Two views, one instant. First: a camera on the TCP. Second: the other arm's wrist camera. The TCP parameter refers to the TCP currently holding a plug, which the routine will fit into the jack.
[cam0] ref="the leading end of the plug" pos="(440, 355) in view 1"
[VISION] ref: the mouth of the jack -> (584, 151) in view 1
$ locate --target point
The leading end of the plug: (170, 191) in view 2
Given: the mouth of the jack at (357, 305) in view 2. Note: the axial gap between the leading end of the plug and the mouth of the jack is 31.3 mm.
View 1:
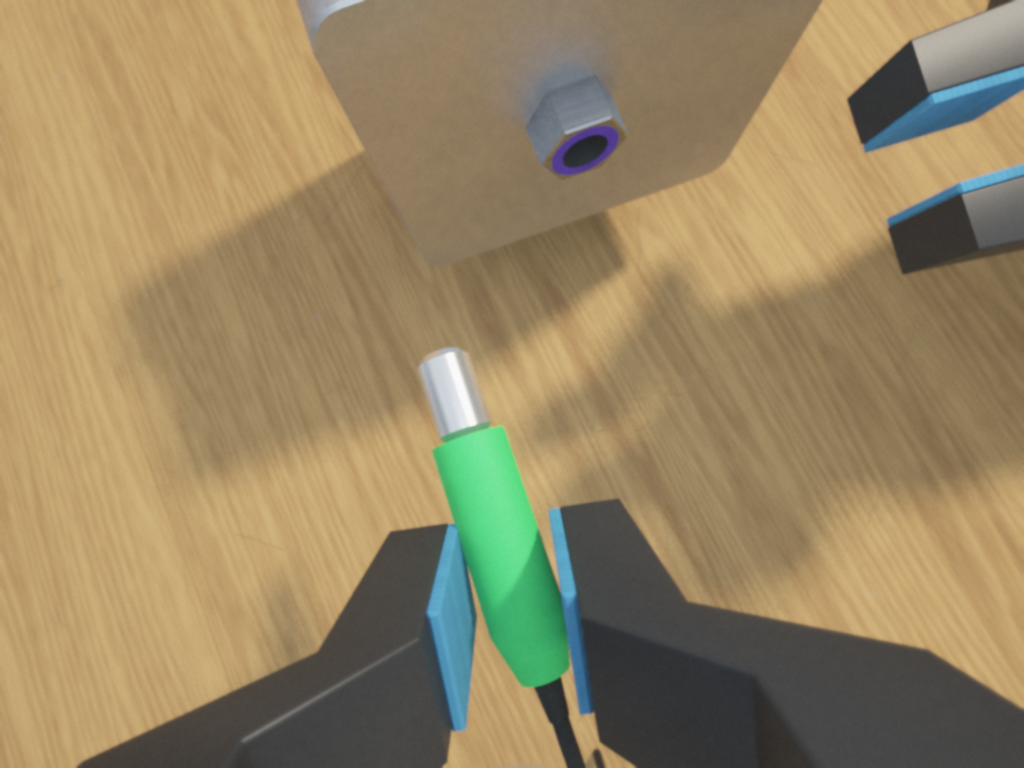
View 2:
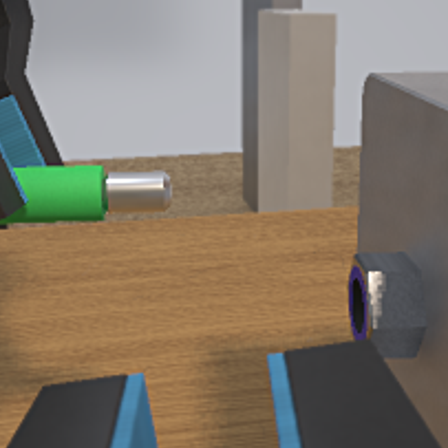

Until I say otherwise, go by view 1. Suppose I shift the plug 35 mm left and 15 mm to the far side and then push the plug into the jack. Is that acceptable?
Not yet. That move goes the wrong way. Shift the plug 35 mm right and 15 mm to the far side. Then push it straight in.
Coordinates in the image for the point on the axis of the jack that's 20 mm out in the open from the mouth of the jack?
(623, 245)
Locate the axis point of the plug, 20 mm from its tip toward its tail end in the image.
(480, 476)
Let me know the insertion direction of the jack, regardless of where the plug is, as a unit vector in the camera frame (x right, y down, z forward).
[-0.32, -0.93, 0.18]
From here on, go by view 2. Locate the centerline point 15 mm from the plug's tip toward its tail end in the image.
(98, 193)
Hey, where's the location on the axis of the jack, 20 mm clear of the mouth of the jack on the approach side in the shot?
(238, 309)
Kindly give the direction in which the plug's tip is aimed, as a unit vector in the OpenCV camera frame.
[1.00, -0.02, 0.05]
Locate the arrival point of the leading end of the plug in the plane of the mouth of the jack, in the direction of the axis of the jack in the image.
(318, 187)
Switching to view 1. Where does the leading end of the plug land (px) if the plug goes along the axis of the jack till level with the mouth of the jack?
(384, 184)
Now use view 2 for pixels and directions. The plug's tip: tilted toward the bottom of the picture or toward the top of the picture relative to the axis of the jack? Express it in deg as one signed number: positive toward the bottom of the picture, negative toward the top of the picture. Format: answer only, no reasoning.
0
